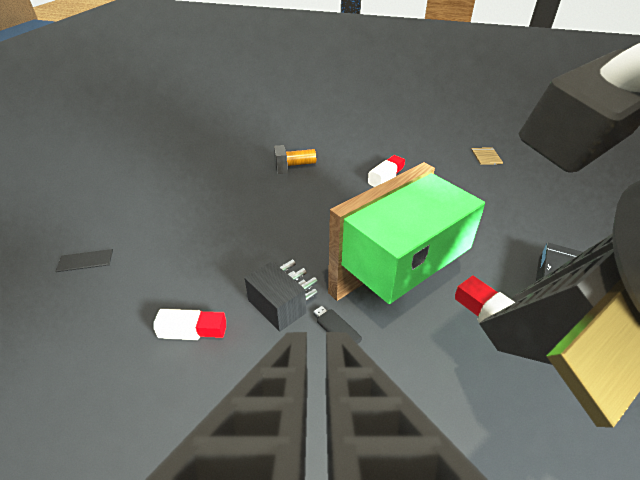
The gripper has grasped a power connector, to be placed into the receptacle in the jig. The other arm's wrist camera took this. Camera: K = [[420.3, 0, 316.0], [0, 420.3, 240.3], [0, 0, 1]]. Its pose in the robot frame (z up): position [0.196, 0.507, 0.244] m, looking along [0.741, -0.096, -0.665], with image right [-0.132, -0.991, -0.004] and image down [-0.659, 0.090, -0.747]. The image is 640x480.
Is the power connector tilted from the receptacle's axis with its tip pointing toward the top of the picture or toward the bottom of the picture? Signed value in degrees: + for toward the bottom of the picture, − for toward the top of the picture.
-1
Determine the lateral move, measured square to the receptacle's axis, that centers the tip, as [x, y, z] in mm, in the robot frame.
[0.0, 0.0, 0.0]
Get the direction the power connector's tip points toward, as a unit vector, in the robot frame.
[0.86, 0.51, 0.01]
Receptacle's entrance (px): (419, 257)
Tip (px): (462, 288)
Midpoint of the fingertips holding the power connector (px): (502, 324)
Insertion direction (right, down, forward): [-0.62, -0.52, 0.58]
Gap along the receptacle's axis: 30.6 mm
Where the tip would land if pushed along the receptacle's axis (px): (419, 257)
